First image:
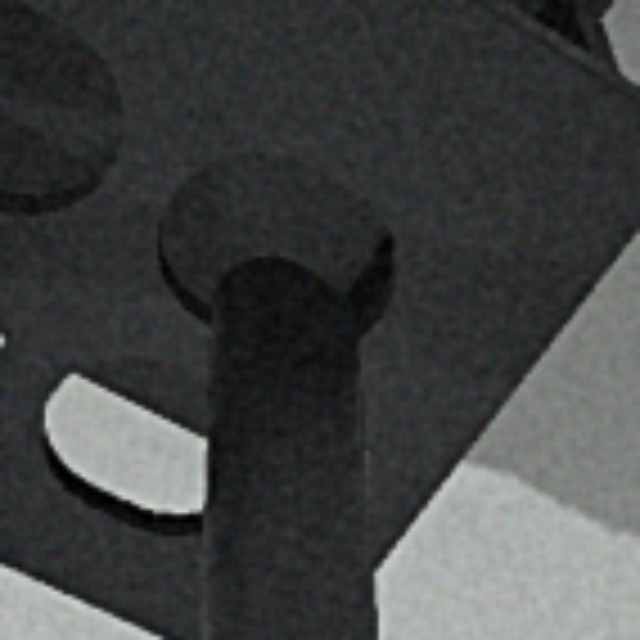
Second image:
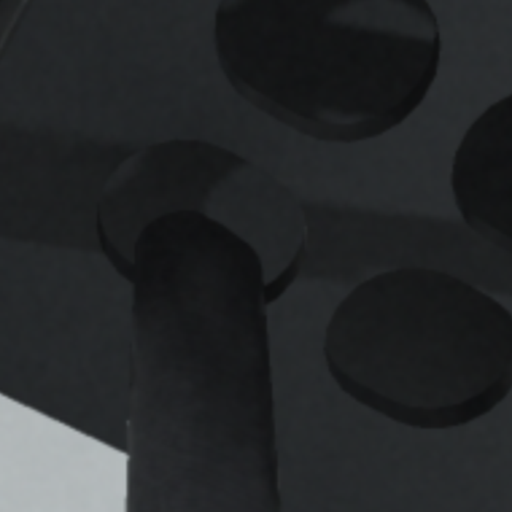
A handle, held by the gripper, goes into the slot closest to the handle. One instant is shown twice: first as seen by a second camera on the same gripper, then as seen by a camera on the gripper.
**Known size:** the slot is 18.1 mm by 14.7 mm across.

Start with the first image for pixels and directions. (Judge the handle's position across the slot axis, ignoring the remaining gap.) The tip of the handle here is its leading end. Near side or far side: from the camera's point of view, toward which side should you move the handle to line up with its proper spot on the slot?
Near side
